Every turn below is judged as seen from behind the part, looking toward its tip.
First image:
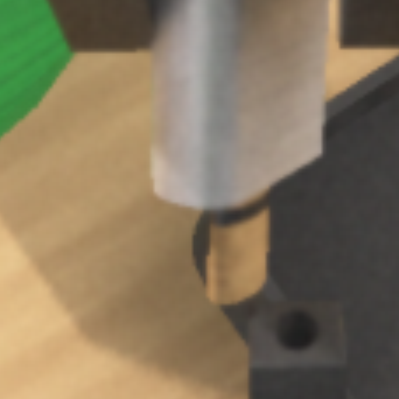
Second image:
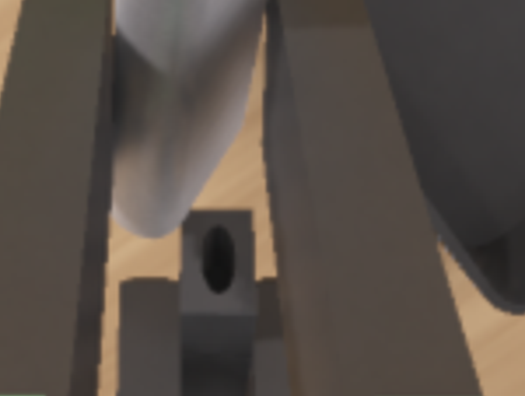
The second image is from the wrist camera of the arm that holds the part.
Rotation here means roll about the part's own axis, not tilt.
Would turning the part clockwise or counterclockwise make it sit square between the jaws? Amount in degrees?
counterclockwise, 30 degrees
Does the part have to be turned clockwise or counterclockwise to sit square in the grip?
counterclockwise
